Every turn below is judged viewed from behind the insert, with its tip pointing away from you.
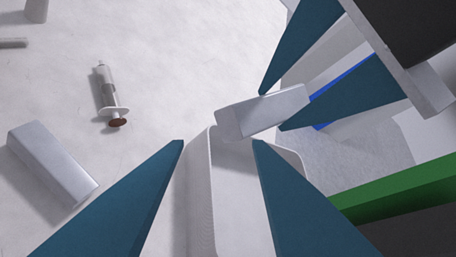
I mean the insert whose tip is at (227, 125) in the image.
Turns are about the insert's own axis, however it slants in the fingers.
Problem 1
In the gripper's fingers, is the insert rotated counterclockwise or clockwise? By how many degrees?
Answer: counterclockwise, 17 degrees

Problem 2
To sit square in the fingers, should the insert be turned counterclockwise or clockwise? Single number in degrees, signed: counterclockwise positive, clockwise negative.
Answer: -17

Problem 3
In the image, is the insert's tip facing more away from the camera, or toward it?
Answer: toward
